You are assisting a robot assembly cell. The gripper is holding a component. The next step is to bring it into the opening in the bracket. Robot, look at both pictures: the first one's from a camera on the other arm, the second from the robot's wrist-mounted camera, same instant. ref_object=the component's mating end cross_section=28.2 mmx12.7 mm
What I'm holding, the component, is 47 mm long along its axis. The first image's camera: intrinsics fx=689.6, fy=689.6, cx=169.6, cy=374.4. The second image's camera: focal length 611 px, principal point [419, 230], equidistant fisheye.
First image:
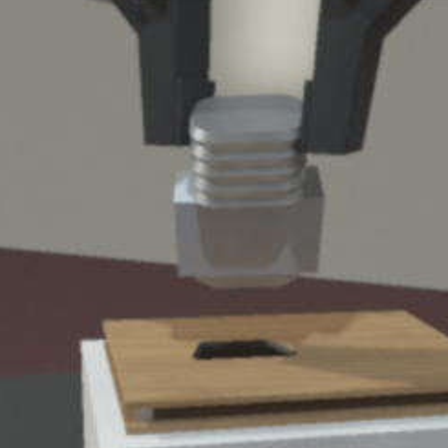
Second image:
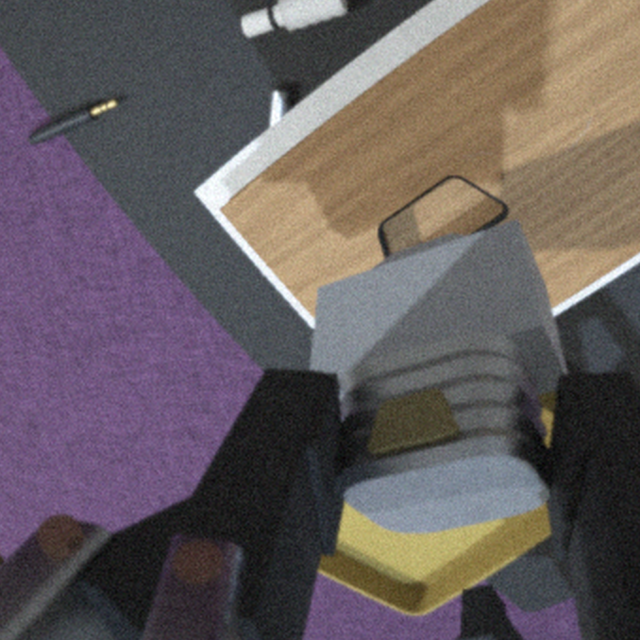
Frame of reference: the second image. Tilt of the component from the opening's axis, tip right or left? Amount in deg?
6° left
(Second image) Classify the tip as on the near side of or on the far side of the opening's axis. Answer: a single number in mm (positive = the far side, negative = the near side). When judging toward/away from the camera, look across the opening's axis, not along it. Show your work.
The second image: tip at [431, 258], opening at [434, 226]
The first image: tip at [246, 278], opening at [240, 349]
Let g be the gap along the axis, d the offset away from the second image's camera, and s the offset to the right in the second image
s ≈ -0.2 mm
In the second image it looks 5.9 mm out along the axis: 0.36 g + 0.93 d = 5.9
In the first image it looks 19.7 mm out along the axis: 0.94 g - 0.31 d - 0.13 s = 19.7
Solving: g = 20.4 mm, d = -1.6 mm
=> -1.6
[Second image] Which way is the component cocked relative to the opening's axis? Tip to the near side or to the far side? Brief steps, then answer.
Tip at [431, 258]
30 mm back along its center line: [441, 398]
If it were straight, that would be at [424, 347]
The difference has a component of 57.5 px to the far side
At about 5.66 px/mm, that's 57.5 / 5.66 = 10.2 mm
Its rear end leans asin(10.2 / 30) = 20° that way, so its tip points to the near side
=> near side
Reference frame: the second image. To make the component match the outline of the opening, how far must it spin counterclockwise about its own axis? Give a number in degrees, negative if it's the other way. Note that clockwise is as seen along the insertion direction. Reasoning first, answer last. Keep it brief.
Across its tip, its midline runs from [384, 274] to [479, 242]
Matched to the opening, that would run from [390, 281] to [473, 234]
So it's rolled about 13° clockwise
=> 13
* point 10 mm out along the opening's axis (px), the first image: [242, 315]
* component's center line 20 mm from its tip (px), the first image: [247, 214]
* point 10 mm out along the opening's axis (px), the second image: [433, 244]
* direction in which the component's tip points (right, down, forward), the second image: [-0.04, -0.67, 0.75]
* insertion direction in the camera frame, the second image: [0.05, -0.37, 0.93]
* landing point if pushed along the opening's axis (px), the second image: [433, 219]
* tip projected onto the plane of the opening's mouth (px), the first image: [242, 347]
